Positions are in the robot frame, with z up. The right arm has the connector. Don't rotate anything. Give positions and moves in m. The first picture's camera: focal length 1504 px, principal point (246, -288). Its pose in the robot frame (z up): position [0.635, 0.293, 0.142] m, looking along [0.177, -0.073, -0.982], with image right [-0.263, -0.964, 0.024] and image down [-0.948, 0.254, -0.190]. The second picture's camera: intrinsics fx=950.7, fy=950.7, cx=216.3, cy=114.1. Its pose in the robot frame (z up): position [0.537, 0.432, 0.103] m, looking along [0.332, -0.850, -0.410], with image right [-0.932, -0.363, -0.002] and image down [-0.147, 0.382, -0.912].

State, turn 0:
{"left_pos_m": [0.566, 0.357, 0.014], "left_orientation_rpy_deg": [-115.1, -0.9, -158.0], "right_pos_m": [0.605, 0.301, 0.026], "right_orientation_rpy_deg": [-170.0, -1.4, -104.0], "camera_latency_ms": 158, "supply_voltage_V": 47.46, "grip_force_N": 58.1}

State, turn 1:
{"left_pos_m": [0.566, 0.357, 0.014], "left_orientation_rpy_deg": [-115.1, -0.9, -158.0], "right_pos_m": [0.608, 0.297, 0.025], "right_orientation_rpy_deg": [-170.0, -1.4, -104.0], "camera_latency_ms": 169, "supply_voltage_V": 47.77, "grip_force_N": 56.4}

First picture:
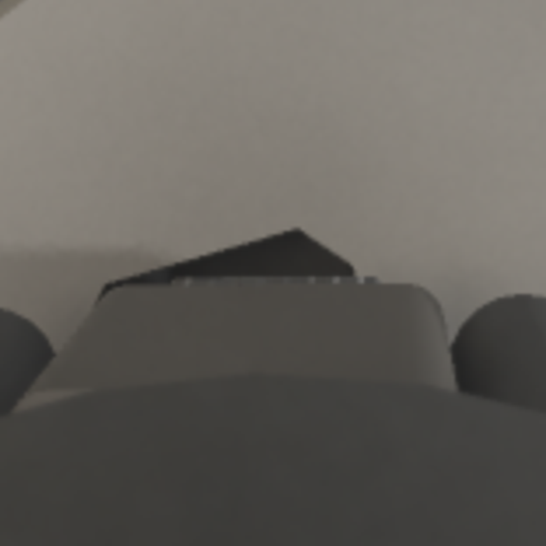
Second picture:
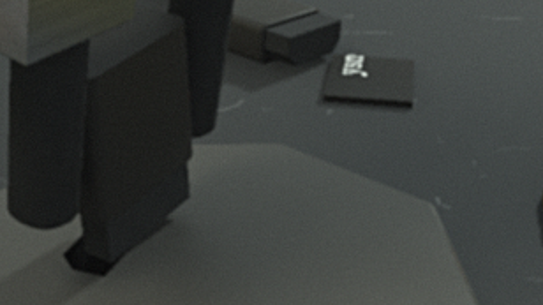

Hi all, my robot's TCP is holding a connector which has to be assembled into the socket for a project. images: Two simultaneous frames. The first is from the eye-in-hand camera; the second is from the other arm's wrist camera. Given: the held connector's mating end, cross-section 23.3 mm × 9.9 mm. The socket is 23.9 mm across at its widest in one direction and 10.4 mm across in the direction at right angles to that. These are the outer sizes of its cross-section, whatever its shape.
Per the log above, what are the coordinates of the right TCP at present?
[0.608, 0.297, 0.025]

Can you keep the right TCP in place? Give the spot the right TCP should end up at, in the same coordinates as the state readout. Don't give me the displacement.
[0.608, 0.297, 0.025]

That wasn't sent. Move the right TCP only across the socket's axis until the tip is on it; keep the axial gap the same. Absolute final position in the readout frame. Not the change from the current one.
[0.610, 0.301, 0.025]
